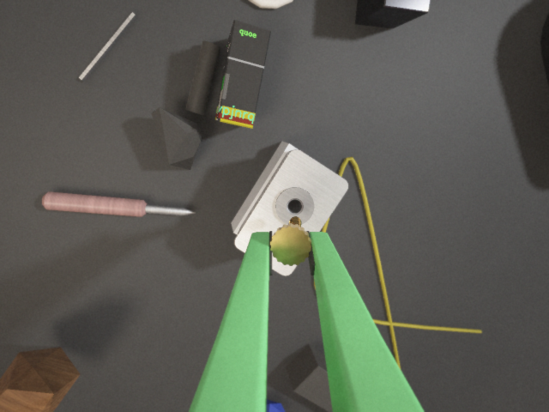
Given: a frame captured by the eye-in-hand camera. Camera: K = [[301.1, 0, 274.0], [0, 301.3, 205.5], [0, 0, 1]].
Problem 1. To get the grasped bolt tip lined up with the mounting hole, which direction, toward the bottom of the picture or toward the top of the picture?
Up

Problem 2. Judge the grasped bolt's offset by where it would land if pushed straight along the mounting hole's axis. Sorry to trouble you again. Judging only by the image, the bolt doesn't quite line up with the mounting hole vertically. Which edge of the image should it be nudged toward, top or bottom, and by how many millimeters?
Top, 5.6 mm

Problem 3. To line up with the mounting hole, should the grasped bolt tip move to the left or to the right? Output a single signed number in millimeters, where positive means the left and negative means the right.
-0.6

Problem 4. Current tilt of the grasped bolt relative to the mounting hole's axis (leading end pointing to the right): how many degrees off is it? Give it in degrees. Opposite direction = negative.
6.8

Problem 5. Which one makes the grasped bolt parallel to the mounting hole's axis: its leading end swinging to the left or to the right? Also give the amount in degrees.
6.8 degrees left

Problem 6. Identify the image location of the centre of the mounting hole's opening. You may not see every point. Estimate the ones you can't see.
(294, 206)

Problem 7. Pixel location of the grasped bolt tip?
(295, 222)

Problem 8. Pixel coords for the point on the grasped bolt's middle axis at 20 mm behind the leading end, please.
(293, 231)

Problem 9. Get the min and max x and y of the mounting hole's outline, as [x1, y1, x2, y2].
[287, 199, 301, 213]

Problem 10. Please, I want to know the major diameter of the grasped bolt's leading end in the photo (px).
12

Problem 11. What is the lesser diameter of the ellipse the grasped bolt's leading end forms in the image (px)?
11

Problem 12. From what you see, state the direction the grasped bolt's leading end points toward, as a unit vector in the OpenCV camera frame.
[0.11, -0.15, 0.98]

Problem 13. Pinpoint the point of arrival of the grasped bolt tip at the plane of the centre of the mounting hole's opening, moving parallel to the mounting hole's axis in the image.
(293, 217)

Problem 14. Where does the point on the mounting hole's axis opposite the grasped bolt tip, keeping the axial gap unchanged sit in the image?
(296, 210)
